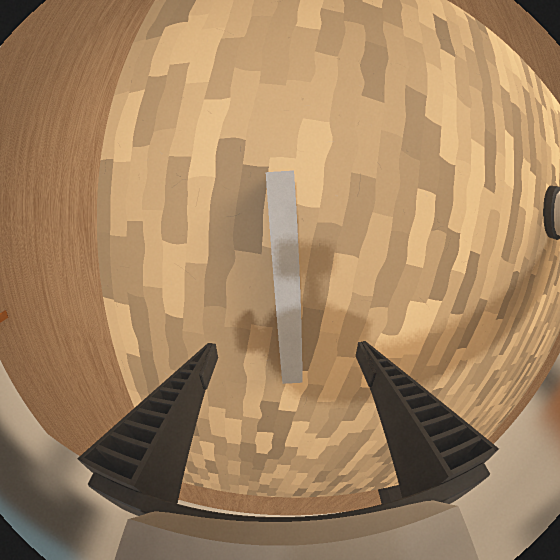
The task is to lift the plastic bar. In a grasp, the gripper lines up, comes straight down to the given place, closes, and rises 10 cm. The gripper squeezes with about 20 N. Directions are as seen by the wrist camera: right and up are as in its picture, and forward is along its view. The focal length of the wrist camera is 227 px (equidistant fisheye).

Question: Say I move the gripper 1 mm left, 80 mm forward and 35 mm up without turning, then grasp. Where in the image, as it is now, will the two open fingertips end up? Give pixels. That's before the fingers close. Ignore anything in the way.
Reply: (239, 285) and (327, 284)

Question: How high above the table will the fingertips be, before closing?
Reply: 7 mm

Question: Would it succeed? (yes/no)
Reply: yes

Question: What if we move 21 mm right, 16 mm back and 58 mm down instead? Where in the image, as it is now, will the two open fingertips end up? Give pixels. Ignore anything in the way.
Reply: (255, 451) and (386, 440)

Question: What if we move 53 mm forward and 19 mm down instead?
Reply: (236, 353) and (333, 352)
